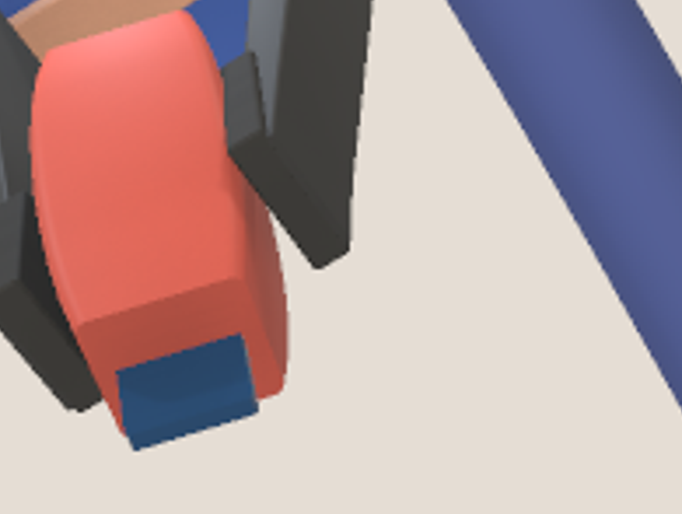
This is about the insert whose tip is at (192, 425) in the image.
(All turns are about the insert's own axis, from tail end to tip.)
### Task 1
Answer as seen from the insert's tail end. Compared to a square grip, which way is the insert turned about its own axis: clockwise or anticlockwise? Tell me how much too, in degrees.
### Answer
Anticlockwise, 16°
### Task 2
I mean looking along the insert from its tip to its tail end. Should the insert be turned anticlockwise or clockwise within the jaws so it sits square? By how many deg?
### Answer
Anticlockwise, 16°
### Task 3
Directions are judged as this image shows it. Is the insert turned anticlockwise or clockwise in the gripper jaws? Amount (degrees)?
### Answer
Clockwise, 16°
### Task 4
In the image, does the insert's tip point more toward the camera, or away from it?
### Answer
Toward
